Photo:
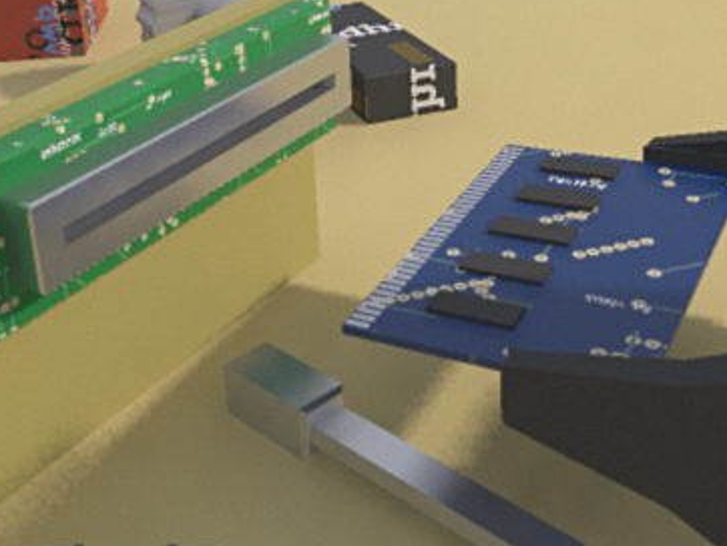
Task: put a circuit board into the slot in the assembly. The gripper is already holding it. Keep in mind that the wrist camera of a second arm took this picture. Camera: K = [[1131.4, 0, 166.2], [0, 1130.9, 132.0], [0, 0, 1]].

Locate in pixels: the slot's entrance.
[217, 147]
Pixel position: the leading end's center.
[435, 225]
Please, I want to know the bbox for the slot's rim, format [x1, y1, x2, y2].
[63, 72, 335, 246]
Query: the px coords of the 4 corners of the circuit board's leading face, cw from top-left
[503, 146], [503, 154], [345, 328], [345, 319]
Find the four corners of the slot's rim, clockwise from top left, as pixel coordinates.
[63, 227], [334, 72], [335, 87], [66, 246]
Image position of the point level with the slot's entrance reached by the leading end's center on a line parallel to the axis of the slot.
[291, 192]
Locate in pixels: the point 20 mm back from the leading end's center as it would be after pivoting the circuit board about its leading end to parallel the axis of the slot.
[545, 251]
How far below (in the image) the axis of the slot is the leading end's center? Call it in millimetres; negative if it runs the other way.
5
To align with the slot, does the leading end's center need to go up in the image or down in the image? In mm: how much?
5 mm up
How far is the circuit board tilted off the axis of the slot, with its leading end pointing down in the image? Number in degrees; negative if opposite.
3
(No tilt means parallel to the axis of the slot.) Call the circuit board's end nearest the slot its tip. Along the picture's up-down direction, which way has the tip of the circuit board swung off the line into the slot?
Downward
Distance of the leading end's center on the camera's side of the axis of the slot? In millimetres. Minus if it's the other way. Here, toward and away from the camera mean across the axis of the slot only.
-27
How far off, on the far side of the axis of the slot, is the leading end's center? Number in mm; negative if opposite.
27
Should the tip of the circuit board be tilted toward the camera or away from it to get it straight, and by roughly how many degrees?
Away from the camera, 5°
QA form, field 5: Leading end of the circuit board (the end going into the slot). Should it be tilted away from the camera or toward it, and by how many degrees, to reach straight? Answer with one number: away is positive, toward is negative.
5°
